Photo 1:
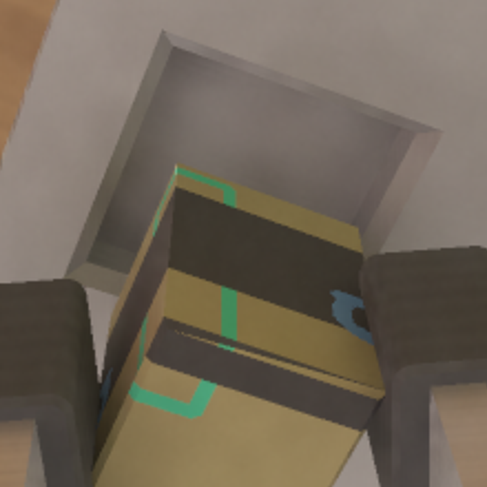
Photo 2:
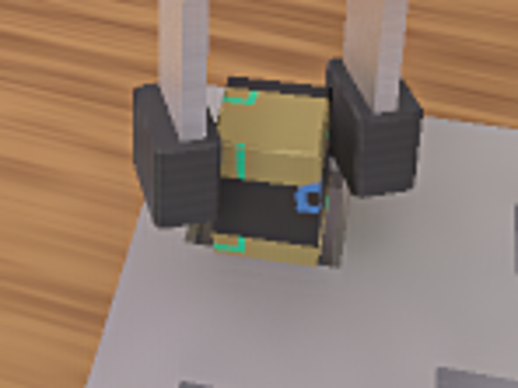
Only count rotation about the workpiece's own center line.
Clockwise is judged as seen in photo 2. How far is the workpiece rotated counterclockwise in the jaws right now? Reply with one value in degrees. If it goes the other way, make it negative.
-25.9
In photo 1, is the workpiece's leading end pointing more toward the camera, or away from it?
away
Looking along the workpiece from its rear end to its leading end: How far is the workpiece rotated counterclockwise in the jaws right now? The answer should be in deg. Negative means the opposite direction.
-25.9
